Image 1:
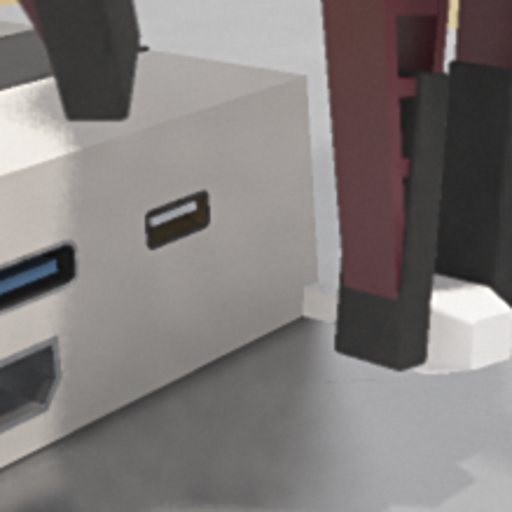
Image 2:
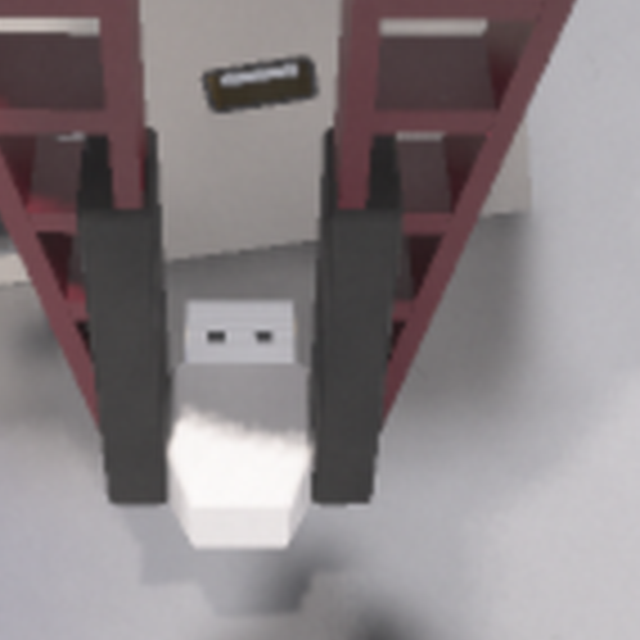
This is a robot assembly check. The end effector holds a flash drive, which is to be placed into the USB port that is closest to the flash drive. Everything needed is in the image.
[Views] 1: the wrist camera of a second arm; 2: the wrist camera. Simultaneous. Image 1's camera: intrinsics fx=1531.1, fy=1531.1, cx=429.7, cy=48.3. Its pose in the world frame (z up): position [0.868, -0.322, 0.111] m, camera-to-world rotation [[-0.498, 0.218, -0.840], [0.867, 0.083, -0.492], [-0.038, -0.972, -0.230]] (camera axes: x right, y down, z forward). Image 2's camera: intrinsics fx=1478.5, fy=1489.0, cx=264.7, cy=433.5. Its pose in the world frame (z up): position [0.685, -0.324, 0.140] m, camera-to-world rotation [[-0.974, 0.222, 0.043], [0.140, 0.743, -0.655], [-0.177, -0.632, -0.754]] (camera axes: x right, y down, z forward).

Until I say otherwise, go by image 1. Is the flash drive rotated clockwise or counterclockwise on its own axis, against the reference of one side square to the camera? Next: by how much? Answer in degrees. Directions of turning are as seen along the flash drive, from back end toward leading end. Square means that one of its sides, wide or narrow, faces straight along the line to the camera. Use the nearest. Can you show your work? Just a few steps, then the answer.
Across its leading end, its midline runs from (328, 309) to (330, 279)
Square to the camera, that would run from (325, 309) to (333, 280)
So it's rolled about 18° counterclockwise
Answer: Counterclockwise, 18°
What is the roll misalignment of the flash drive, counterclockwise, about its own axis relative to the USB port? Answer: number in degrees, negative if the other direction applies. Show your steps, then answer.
Across its leading end, its midline runs from (328, 309) to (330, 279)
Matched to the USB port, that would run from (329, 308) to (328, 280)
So it's rolled about 11° clockwise
Answer: -11
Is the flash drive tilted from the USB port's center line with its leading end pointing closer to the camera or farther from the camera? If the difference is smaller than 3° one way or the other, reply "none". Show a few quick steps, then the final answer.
If it were straight, the flash drive would be seen about 51° from end-on
It's seen about 51° from end-on
Its back end leans 51 - 51 = 0°
Answer: none
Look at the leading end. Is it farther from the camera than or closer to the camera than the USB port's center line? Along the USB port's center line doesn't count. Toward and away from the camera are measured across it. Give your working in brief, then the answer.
Image 1: leading end at (329, 294), USB port at (178, 219)
Image 2: leading end at (240, 313), USB port at (260, 85)
Let g be the gap along the axis, d the offset away from image 1's camera, and s the offset downward in image 1
s ≈ 5.2 mm
In image 1 it looks 24.4 mm out along the axis: 0.71 g + 0.7 d - 0.01 s = 24.4
In image 2 it looks -2.6 mm across the axis (right is positive): 0.95 d - 0.32 s = -2.6
Solving: g = 35.4 mm, d = -1.0 mm
Answer: Closer
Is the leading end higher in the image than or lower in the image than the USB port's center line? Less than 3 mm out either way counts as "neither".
Lower
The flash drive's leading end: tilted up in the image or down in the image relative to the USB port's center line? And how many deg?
0°
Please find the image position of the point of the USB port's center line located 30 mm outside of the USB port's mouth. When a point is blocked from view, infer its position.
(315, 254)
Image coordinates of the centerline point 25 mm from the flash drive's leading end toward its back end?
(465, 332)
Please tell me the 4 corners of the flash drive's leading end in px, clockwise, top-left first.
(303, 285), (356, 274), (354, 303), (300, 315)
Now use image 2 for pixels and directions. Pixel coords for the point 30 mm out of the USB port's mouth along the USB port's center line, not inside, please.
(262, 250)
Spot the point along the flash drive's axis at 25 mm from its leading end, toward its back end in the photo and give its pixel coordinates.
(240, 490)
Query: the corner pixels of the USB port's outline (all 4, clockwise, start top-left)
(207, 76), (307, 60), (313, 93), (215, 109)
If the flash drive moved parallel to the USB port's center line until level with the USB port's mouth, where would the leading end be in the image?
(240, 115)
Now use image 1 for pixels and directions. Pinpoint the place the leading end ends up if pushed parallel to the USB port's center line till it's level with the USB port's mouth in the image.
(165, 249)
